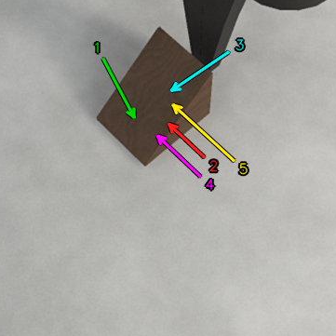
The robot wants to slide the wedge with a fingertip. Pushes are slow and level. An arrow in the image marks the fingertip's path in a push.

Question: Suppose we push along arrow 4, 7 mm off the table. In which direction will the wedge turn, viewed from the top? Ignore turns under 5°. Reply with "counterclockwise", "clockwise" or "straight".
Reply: clockwise
